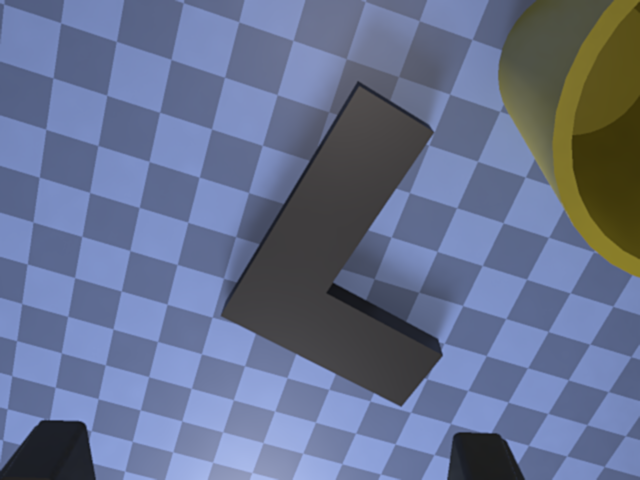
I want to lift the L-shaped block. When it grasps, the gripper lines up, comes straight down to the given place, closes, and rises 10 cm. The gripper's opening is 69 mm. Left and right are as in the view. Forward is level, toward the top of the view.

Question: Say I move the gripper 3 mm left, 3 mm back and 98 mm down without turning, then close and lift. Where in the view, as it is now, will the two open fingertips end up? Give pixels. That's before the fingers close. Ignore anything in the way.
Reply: (191, 263) and (386, 268)

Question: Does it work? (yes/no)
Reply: yes

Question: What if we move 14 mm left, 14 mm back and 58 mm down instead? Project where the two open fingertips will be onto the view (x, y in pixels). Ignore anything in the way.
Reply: (127, 356) and (359, 363)

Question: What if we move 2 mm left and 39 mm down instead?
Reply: (144, 353) and (411, 360)
